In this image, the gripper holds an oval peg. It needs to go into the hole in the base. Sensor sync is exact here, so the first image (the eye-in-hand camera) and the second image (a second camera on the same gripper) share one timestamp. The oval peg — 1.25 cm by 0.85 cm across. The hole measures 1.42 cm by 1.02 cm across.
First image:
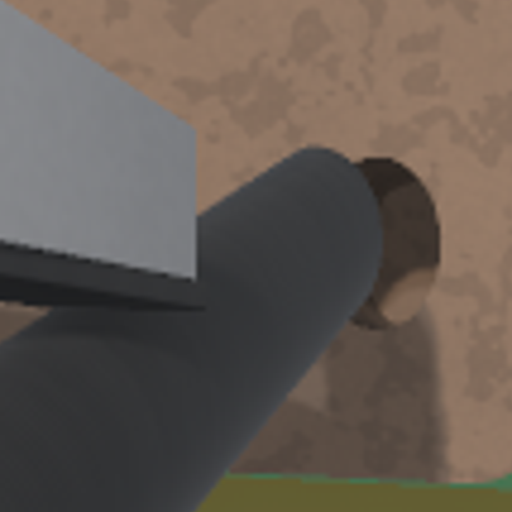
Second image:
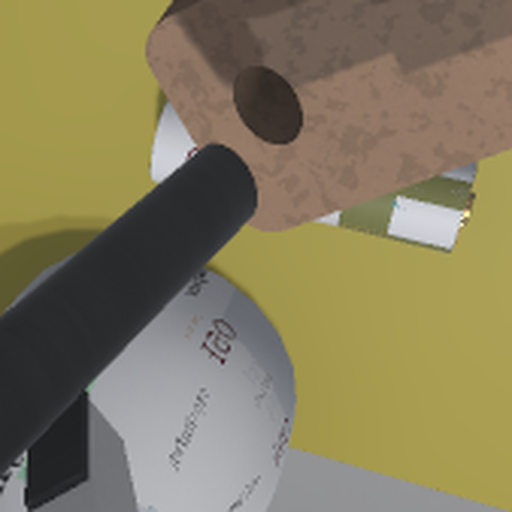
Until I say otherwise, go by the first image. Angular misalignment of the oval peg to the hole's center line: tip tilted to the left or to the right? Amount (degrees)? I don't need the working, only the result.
1° right
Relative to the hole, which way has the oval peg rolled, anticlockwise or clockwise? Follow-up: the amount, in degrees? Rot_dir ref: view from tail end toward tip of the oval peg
2° anticlockwise
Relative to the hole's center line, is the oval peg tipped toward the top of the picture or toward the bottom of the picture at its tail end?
down
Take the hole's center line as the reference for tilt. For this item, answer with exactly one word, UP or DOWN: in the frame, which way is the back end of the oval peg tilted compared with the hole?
DOWN
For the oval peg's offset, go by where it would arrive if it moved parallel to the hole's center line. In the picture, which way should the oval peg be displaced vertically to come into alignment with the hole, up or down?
Up
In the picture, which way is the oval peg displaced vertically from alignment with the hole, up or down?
Down
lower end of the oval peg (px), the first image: (320,235)
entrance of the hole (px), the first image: (377,243)
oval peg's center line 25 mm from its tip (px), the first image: (249,300)
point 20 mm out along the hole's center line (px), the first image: (339,231)
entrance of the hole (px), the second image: (267,106)
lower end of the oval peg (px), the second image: (226,183)
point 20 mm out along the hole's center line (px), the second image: (235,168)
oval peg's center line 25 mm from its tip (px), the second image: (158,246)
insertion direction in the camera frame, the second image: [0.34, -0.62, 0.70]
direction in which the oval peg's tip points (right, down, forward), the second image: [0.44, -0.46, 0.77]
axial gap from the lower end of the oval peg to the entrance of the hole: 26 mm
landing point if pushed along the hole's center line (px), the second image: (268,101)
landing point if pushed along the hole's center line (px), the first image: (372,251)
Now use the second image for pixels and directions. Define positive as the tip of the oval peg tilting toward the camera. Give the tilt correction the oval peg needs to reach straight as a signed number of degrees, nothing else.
7
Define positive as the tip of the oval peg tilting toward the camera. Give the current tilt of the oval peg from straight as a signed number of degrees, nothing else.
-7
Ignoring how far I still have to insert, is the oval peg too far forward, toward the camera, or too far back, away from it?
It's too far forward.
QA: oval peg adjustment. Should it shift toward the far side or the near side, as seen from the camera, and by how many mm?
Far side, 1 mm
